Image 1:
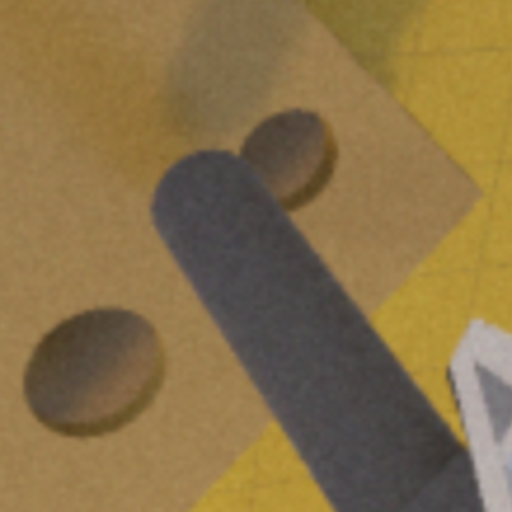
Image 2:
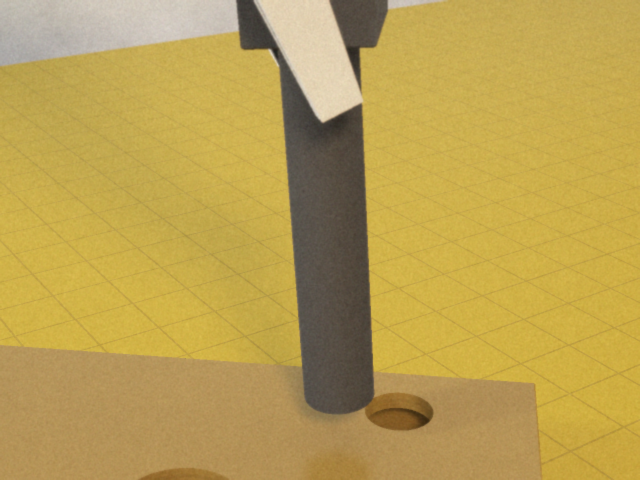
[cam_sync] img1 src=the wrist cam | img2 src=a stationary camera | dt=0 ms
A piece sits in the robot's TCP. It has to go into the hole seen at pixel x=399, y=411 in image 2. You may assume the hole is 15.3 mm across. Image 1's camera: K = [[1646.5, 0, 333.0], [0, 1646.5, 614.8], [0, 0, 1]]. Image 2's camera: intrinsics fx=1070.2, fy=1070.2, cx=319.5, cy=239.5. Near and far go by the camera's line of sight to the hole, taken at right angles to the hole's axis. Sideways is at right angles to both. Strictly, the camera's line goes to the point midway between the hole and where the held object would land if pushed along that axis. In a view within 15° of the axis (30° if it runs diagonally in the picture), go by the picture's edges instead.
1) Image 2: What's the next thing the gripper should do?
Swing the piece's back end 3 deg to the right and 2 deg away from the viewer, pivoting on its tip. Move the piece 13.0 mm to the right and 9.3 mm away from the viewer. Then guide it straight in.
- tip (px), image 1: (206, 203)
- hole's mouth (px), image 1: (287, 162)
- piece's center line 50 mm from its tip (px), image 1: (351, 411)
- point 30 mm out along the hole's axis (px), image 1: (385, 266)
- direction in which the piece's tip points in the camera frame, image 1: [-0.37, -0.62, 0.69]
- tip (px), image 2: (339, 393)
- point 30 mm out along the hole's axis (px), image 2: (402, 290)
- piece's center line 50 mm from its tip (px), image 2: (326, 176)
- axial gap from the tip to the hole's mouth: 9.9 mm
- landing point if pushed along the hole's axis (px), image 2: (339, 433)
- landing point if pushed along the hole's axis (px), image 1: (178, 169)
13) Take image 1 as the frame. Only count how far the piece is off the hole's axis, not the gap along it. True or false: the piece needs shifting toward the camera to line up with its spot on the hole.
False
